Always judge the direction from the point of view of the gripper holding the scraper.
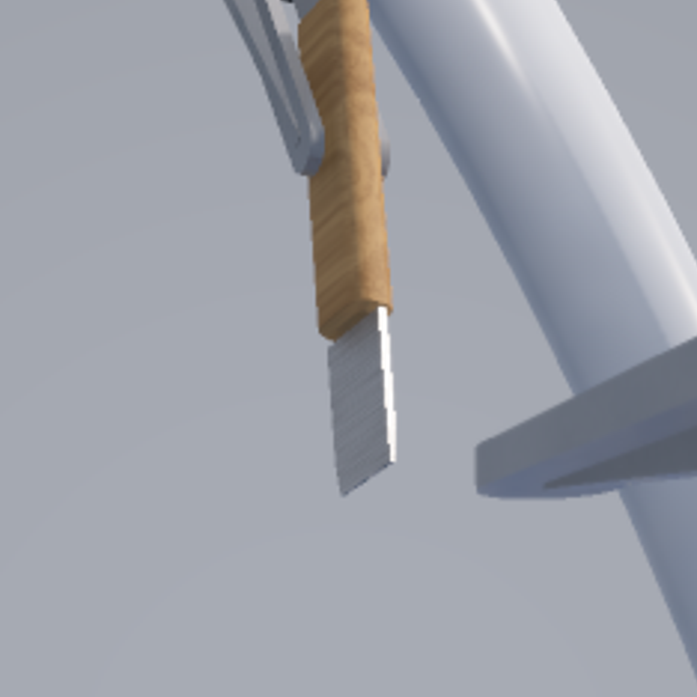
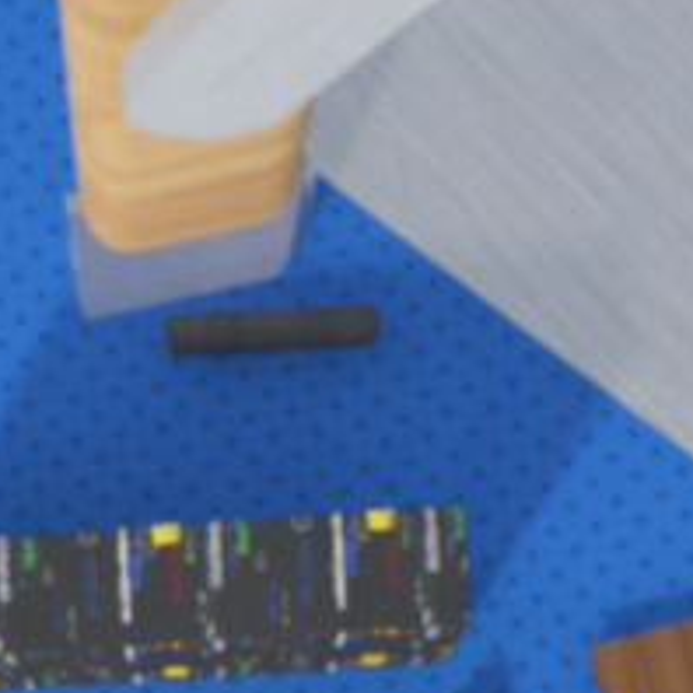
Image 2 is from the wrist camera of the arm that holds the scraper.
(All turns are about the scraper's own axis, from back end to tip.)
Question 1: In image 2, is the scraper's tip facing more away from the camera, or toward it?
Away
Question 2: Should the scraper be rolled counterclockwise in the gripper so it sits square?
No
